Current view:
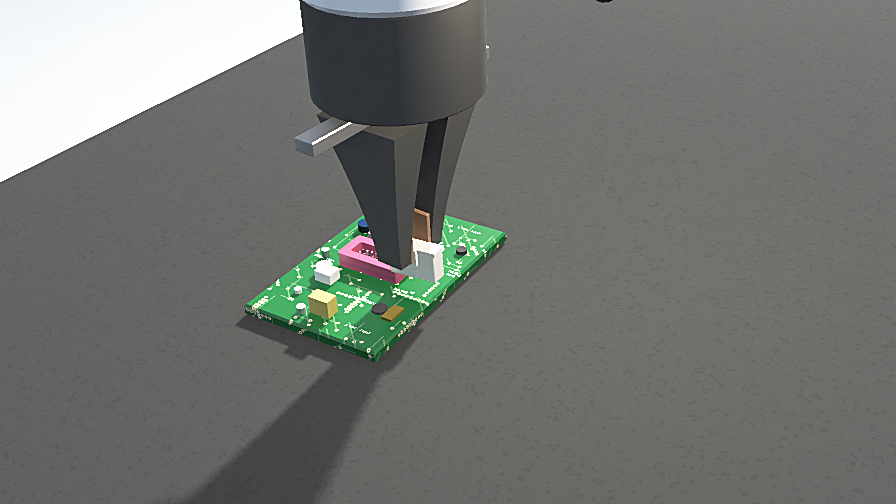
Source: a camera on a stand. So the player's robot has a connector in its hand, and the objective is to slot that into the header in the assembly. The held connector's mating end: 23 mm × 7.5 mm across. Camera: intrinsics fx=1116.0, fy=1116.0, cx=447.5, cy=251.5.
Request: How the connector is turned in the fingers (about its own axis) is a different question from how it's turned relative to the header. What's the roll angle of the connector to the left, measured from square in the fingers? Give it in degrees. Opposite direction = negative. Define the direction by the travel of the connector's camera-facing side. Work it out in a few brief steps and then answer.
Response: Across its lower end, its midline runs from (395, 267) to (440, 279)
Square in the fingers, that would run from (397, 266) to (438, 280)
So it's rolled about 7° to the right
Answer: -7
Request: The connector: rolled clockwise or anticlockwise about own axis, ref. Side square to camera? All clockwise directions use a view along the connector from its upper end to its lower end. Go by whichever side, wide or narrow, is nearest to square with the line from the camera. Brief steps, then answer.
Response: Across its lower end, its midline runs from (395, 267) to (440, 279)
Square to the camera, that would run from (390, 275) to (443, 270)
So it's rolled about 35° clockwise
Answer: clockwise
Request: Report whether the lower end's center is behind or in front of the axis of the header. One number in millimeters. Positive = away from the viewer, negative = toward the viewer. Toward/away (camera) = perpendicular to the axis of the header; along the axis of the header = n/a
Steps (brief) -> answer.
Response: Lower end at (417, 273), header at (376, 252)
Gap along the axis ≈ 0.9 mm
Pushed straight in, it lands at (417, 275)
Its miss has a component of 25.3 px toward the viewer
Scale that way ≈ 1.24 px/mm
Offset = 25.3 / 1.24 = 20.4 mm
Answer: -20.4
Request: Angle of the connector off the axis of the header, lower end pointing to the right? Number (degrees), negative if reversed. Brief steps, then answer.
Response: Lower end at (417, 273)
10 mm back along its center line: (415, 253)
If it were straight, that would be at (416, 253)
The difference has a component of 0.5 px to the left
At about 2.34 px/mm, that's 0.5 / 2.34 = 0.2 mm
Its upper end leans asin(0.2 / 10) = 1° that way, so its lower end points to the right
Answer: 1
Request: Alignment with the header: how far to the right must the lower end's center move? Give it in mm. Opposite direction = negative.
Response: -17.0
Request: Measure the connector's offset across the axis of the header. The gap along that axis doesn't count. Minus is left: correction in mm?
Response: -17.0 mm
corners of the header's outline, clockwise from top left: (350, 250), (361, 241), (404, 255), (393, 264)
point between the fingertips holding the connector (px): (410, 253)
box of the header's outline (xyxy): [350, 241, 404, 264]
